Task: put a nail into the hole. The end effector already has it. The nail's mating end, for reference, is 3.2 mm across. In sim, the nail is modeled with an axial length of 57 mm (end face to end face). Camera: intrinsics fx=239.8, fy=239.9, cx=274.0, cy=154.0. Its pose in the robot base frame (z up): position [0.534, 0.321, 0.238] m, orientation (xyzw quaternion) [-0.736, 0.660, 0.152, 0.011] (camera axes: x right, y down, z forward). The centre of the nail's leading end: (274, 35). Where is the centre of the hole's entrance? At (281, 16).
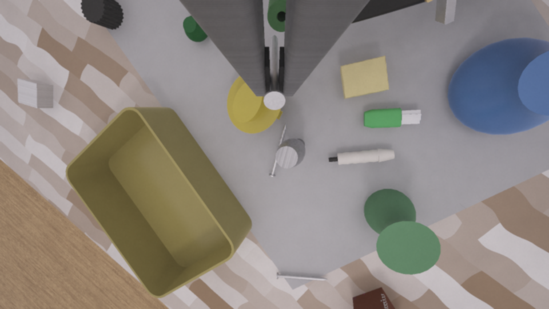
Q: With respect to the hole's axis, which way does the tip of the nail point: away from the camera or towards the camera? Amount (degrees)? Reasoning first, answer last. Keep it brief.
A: If it were straight, the nail would be seen about 20° from end-on
It's seen about 20° from end-on
Its rear end leans 20 - 20 = 0°
Answer: 0°

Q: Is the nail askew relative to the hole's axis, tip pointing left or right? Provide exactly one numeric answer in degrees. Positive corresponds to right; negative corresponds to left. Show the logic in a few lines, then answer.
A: Tip at (274, 35)
50 mm back along its center line: (274, 90)
If it were straight, that would be at (271, 90)
The difference has a component of 2.9 px right
At about 2.87 px/mm, that's 2.9 / 2.87 = 1.0 mm
Its rear end leans asin(1.0 / 50) = 1° that way, so its tip points left
Answer: -1

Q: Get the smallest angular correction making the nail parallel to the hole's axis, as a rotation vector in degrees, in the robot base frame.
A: [-1, 0, -1]

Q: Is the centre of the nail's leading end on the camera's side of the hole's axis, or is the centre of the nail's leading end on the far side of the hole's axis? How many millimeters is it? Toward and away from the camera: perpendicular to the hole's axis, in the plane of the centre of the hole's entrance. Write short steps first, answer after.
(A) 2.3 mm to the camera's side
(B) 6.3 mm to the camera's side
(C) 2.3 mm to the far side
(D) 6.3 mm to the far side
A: Tip at (274, 35), hole at (281, 16)
Gap along the axis ≈ 6.7 mm
Pushed straight in, it lands at (274, 30)
Its miss has a component of 13.7 px away from the camera
Scale that way ≈ 2.16 px/mm
Offset = 13.7 / 2.16 = 6.3 mm
Answer: D

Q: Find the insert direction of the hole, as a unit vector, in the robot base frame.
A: [0.56, 0.22, -0.80]

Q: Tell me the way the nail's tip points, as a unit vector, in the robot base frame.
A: [0.56, 0.24, -0.79]

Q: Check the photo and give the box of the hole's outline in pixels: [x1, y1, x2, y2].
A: [276, 11, 286, 22]

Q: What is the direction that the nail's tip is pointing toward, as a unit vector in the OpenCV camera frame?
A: [0.00, -0.72, 0.69]

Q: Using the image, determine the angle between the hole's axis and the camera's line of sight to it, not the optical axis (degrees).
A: 16°

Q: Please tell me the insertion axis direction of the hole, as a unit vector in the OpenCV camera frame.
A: [0.02, -0.72, 0.69]

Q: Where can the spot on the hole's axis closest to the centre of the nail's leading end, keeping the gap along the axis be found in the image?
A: (281, 21)
